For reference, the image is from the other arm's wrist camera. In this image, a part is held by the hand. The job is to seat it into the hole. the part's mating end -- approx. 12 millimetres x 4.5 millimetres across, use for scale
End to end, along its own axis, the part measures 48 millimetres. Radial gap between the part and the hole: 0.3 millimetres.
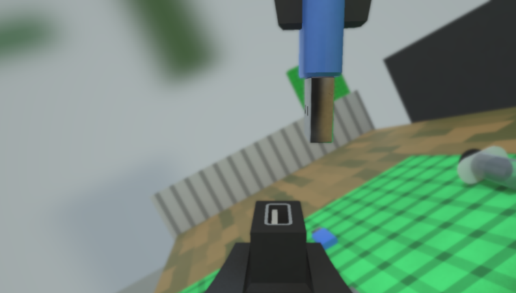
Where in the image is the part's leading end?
[317, 138]

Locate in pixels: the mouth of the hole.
[278, 213]

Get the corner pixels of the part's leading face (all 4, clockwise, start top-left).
[303, 134], [324, 134], [333, 143], [309, 143]

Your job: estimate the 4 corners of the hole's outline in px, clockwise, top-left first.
[268, 204], [287, 204], [289, 223], [267, 223]

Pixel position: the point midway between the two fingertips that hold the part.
[320, 28]

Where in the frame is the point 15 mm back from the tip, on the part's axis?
[318, 61]

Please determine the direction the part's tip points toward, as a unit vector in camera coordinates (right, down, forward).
[0.01, 0.97, 0.23]

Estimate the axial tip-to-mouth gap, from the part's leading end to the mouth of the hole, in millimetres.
21.0

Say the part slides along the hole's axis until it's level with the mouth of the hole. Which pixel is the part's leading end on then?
[314, 233]

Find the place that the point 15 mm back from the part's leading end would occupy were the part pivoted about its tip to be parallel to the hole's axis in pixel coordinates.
[319, 61]

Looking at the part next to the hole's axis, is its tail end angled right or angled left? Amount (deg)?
1 degree left

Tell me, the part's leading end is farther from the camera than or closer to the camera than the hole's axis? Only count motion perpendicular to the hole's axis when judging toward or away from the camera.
closer

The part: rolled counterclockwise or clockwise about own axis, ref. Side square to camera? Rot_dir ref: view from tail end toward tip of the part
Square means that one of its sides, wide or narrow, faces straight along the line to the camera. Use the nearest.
counterclockwise

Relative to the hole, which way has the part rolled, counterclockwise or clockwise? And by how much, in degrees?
0 degrees
